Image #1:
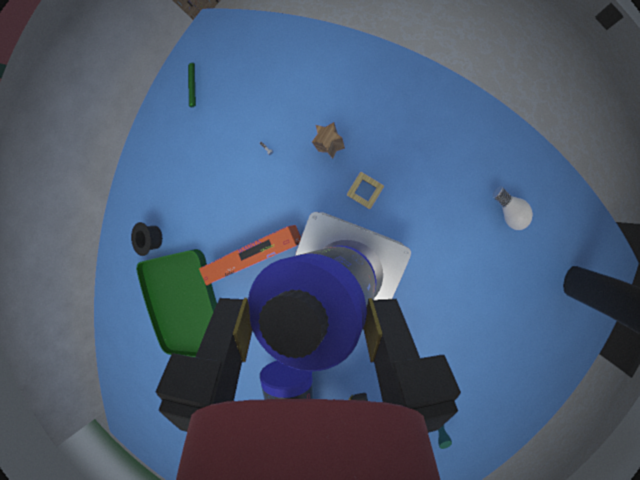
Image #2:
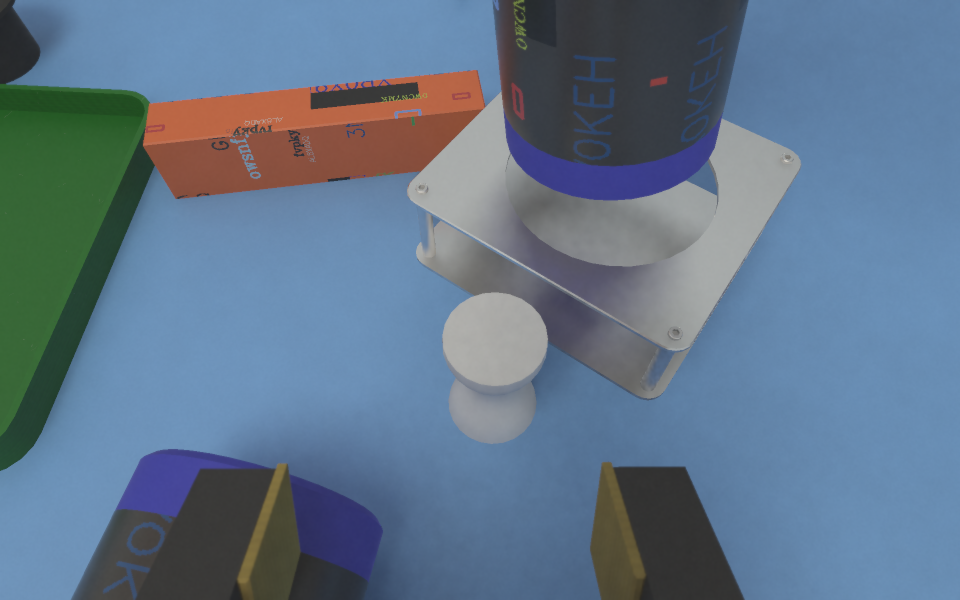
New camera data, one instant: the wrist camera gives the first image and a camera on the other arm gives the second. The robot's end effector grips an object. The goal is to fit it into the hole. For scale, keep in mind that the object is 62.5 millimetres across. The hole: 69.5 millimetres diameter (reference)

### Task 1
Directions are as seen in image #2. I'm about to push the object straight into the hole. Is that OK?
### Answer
No. Tilt the object's tail end 8° to the right and 4° nearer to the camera, pivoting on its leading end. Move the object 4.1 mm to the right. Then slide it straight in.
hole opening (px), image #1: [346, 276]
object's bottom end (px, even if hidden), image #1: [340, 281]
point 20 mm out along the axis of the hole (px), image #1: [345, 282]
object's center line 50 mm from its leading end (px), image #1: [324, 296]
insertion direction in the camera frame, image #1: [0.17, -0.10, 0.98]
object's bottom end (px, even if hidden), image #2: [609, 131]
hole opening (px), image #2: [611, 178]
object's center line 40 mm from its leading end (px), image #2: [616, 6]
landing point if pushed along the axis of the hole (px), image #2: [599, 174]
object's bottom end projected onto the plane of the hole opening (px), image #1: [342, 275]
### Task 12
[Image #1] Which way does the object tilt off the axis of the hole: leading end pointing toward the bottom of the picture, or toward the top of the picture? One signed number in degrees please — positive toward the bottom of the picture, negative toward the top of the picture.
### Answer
4
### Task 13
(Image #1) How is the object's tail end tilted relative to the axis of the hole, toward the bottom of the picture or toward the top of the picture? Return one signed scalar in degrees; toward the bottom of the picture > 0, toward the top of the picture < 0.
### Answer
-4
